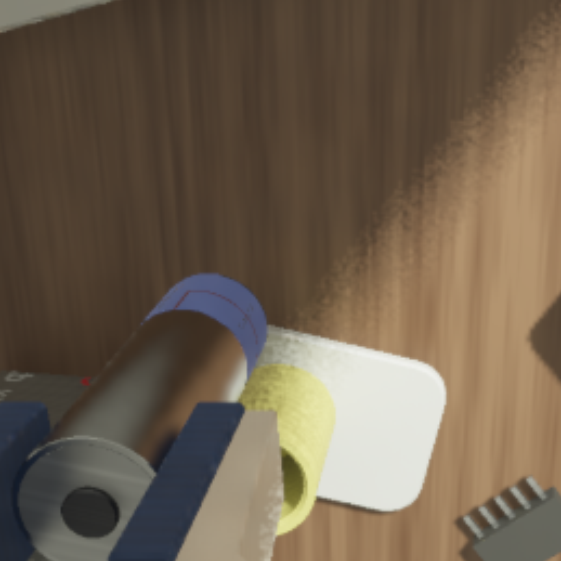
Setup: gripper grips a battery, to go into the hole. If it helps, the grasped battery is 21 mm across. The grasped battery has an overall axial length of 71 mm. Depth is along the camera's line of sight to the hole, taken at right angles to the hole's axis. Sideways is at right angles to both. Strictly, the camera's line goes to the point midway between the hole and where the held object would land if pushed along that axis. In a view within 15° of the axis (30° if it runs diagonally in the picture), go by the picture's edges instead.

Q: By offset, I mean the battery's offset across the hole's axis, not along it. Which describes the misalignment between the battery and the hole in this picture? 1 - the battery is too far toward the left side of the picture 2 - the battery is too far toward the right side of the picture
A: 1
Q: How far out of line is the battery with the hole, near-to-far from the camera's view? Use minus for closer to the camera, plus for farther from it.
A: -35.5 mm
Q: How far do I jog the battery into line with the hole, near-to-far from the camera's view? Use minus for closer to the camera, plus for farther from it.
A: +35.5 mm
